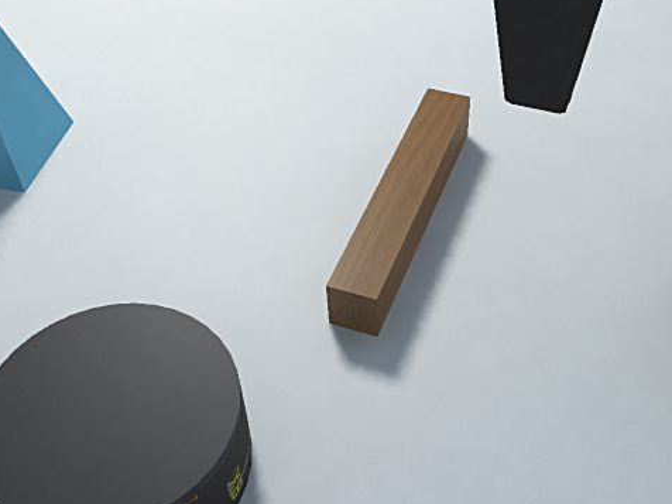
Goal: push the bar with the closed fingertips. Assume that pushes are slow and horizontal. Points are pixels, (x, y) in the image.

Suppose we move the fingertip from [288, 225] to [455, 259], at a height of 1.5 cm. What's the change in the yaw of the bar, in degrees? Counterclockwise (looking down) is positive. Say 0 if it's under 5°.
39

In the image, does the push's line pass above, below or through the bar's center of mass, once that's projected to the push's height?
Below it

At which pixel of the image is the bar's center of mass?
[404, 201]

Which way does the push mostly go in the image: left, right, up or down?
right
